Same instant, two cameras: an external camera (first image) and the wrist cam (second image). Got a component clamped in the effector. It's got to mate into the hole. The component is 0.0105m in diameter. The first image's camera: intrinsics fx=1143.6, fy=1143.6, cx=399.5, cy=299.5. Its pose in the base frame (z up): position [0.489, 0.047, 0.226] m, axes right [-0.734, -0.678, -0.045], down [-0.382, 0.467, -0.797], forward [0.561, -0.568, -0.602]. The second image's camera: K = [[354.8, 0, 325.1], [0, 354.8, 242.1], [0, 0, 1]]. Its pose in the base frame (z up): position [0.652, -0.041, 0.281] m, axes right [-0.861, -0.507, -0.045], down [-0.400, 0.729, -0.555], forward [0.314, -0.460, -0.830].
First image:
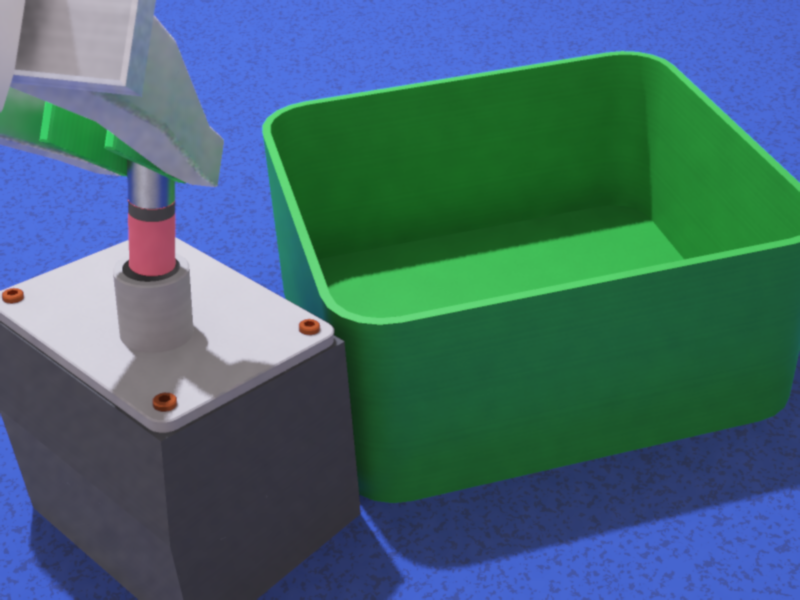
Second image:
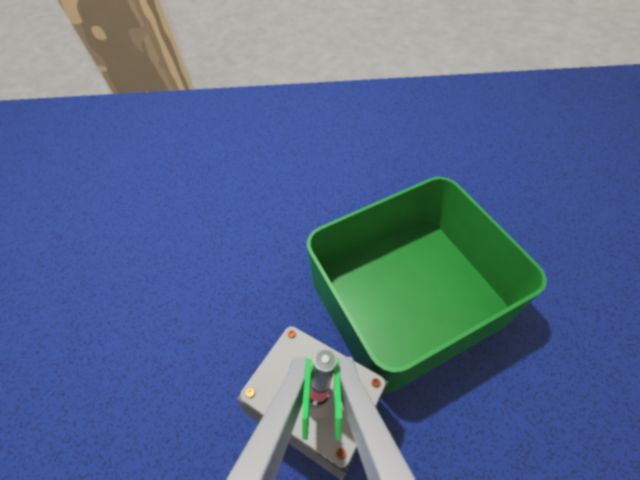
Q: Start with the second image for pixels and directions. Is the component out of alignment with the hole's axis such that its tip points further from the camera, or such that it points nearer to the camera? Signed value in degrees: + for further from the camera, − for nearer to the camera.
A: -0.8

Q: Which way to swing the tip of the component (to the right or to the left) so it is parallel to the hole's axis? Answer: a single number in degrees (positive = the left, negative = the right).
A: -3.7

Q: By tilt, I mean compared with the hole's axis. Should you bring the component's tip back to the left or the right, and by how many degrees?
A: The right, 3.7°

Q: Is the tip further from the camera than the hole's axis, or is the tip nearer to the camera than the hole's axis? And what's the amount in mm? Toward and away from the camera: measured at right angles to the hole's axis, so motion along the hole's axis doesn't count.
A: 0.0 mm
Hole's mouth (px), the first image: (151, 267)
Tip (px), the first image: (152, 265)
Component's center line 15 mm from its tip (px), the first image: (151, 208)
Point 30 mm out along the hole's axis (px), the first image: (141, 148)
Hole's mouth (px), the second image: (318, 392)
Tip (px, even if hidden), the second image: (318, 392)
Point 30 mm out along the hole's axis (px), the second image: (318, 372)
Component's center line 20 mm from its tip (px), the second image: (321, 378)
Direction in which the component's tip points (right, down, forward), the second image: [-0.08, 0.65, 0.75]
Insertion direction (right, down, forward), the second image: [-0.02, 0.64, 0.77]
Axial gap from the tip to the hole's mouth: 0.5 mm
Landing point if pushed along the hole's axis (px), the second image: (318, 392)
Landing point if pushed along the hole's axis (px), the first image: (152, 267)

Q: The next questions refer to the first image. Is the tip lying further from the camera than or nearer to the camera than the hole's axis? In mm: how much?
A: 0.1 mm nearer

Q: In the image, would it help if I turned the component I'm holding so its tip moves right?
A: Yes
